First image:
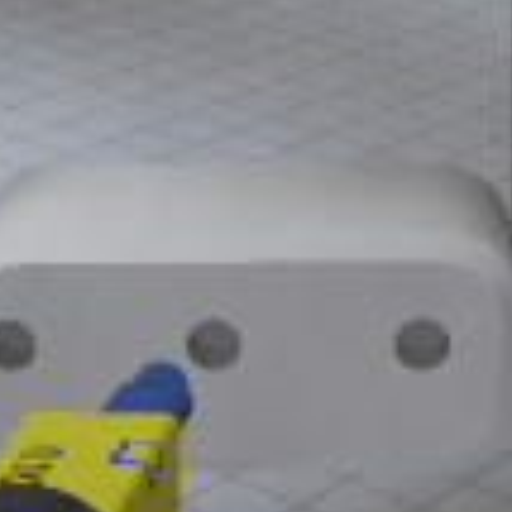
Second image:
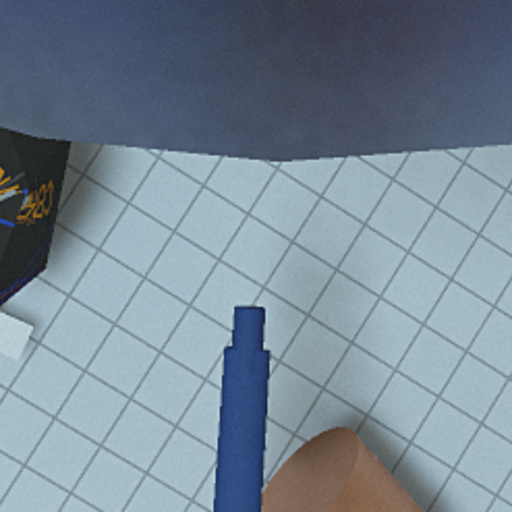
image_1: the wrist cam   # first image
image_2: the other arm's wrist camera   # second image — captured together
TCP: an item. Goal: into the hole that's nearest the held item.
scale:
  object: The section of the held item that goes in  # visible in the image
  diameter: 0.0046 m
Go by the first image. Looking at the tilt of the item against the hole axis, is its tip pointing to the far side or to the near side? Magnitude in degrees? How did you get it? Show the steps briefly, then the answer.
If it were straight, the item would be seen about 21° from end-on
It's seen about 14° from end-on
Its back end leans 21 - 14 = 7° to the near side, so its tip points to the far side
Answer: Far side, 7 deg

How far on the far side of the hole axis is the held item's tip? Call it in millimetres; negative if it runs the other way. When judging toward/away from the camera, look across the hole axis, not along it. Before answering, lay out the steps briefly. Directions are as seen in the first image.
The first image: tip at (161, 388), hole at (214, 345)
The second image: tip at (249, 307), hole at (269, 114)
Let g be the gap along the axis, d the offset away from the first image's camera, and s the offset to the right in the first image
s ≈ -3.7 mm
In the first image it looks 4.2 mm out along the axis: 0.33 g + 0.94 d + 0.02 s = 4.2
In the second image it looks 27.7 mm out along the axis: 1.0 g - 0.07 d - 0.01 s = 27.7
Solving: g = 27.3 mm, d = -5.0 mm
Answer: -5.0

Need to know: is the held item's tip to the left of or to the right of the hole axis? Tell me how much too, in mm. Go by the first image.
Left, 3.7 mm
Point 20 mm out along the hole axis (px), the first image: (200, 423)
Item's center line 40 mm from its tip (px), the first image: (82, 507)
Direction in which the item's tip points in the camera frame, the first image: [0.17, -0.18, 0.97]
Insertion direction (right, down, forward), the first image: [0.11, -0.33, 0.94]
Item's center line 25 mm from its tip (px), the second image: (238, 495)
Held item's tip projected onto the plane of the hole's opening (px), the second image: (251, 116)
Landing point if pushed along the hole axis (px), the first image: (184, 284)

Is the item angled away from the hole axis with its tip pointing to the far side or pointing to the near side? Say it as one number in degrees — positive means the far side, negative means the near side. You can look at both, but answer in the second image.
+9

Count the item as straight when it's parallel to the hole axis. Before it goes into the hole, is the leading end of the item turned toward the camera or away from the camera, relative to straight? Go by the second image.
away

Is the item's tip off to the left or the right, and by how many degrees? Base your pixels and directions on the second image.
The right, 3°

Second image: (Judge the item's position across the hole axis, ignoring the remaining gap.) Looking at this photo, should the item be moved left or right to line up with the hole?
It should be moved right.

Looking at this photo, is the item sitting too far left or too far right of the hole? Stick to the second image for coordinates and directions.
It's sitting too far left.
